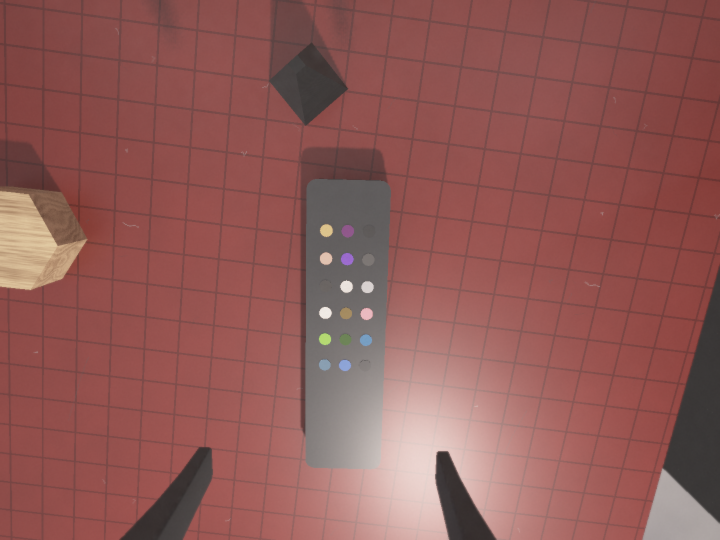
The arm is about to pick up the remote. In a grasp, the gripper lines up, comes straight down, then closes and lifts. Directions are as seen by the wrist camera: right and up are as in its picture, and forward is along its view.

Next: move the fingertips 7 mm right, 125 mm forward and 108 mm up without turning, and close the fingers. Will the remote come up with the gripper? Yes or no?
Yes

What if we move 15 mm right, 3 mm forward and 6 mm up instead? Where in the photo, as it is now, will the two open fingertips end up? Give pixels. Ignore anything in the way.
[262, 439] and [480, 443]

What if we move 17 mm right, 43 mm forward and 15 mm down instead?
[288, 457] and [462, 460]

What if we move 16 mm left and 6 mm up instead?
[159, 441] and [382, 445]

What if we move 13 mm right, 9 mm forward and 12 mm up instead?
[261, 413] and [472, 417]

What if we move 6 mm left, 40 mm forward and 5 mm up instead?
[228, 408] and [405, 411]

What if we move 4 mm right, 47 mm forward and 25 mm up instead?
[258, 353] and [427, 356]

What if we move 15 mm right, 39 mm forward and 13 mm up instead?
[282, 387] and [459, 390]
